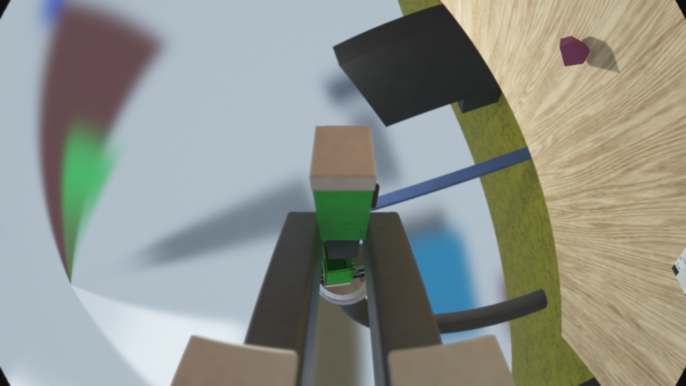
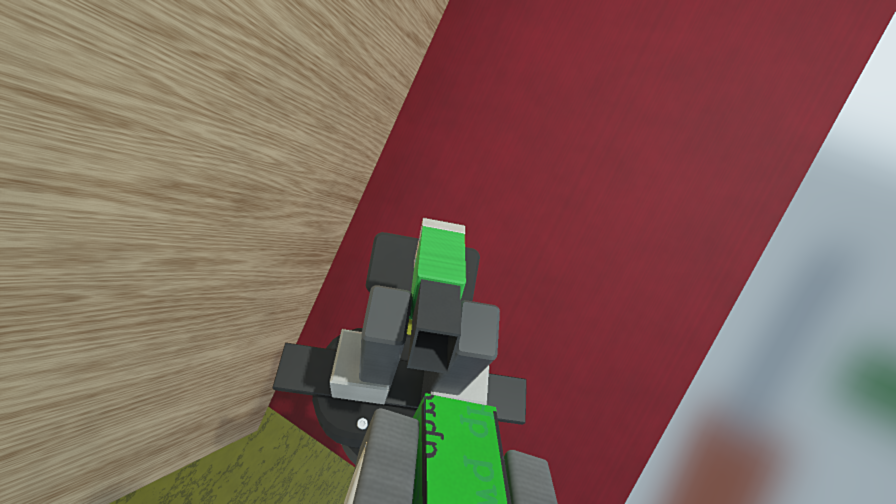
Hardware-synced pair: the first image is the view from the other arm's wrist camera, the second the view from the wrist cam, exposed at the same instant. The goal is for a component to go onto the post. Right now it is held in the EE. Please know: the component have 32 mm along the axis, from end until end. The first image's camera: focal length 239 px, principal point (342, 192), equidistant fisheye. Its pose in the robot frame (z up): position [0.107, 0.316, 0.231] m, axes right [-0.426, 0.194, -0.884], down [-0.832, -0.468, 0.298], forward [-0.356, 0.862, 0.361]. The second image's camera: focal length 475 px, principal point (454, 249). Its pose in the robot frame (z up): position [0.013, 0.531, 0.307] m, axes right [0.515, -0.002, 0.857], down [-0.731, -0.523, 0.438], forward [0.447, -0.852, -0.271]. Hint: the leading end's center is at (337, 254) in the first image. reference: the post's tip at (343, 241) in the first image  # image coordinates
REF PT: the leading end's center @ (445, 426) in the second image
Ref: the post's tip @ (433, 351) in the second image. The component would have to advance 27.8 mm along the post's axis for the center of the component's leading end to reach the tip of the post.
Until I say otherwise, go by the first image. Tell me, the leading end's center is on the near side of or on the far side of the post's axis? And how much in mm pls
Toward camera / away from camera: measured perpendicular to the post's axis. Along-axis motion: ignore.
far side, 4.7 mm
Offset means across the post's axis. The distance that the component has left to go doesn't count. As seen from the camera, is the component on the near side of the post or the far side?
far
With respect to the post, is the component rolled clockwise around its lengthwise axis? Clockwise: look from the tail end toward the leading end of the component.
yes
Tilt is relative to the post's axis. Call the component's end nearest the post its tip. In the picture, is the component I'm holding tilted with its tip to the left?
No
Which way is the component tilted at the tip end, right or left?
Right
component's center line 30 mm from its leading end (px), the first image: (335, 270)
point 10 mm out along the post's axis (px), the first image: (343, 250)
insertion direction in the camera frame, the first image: [0.00, -0.59, -0.80]
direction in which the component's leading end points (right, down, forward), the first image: [0.07, -0.60, -0.80]
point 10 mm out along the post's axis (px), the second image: (431, 378)
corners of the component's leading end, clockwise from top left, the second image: (425, 392), (495, 406), (461, 456), (397, 445)
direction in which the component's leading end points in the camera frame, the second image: [-0.06, -0.57, 0.82]
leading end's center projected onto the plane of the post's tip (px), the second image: (446, 341)
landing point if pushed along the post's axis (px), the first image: (336, 232)
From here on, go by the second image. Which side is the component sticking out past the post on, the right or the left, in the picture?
right
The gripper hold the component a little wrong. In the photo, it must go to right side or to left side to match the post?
Left side
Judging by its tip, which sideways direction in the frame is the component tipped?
Left
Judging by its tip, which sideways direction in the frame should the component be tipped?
Right
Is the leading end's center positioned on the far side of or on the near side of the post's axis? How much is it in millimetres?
near side, 4.1 mm
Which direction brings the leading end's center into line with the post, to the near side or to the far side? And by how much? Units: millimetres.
far side, 4.1 mm
